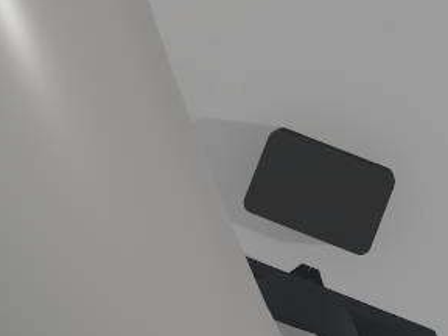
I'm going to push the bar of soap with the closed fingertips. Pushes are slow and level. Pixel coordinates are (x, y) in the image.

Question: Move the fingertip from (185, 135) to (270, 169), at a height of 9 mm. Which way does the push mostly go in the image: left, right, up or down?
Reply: right

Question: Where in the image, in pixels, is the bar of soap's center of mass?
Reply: (320, 189)

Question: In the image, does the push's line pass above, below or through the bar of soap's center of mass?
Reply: Through it

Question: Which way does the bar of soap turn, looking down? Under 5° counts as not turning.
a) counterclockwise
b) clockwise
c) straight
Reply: c
